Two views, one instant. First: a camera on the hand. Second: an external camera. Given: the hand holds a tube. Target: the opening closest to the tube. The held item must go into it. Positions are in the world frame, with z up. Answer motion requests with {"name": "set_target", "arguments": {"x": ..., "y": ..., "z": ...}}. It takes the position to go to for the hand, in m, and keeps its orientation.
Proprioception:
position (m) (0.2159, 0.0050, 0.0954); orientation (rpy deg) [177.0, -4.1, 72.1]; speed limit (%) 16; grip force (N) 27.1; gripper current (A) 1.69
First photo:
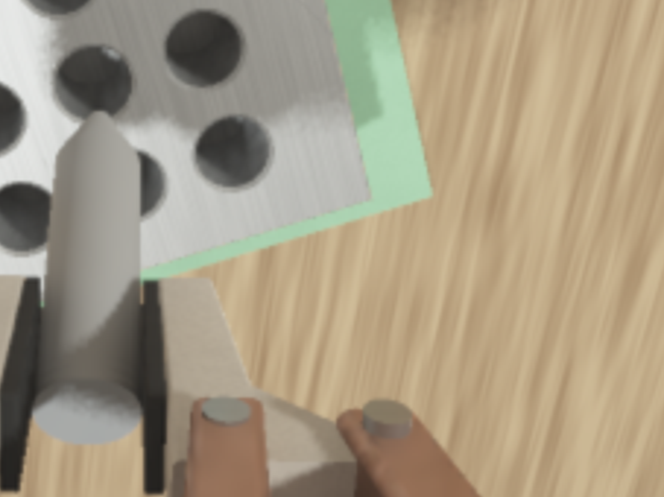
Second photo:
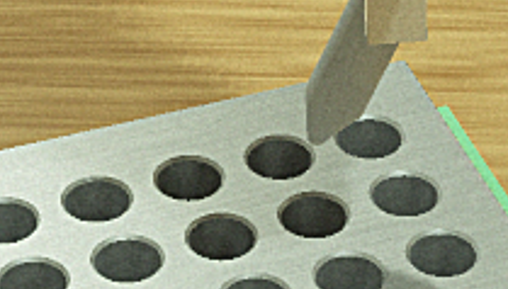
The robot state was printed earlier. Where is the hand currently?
(0.2159, 0.0050, 0.0954)
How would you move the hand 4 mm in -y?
{"name": "set_target", "arguments": {"x": 0.2159, "y": 0.0010, "z": 0.0954}}
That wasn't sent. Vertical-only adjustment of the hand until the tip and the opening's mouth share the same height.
{"name": "set_target", "arguments": {"x": 0.2159, "y": 0.0050, "z": 0.0754}}
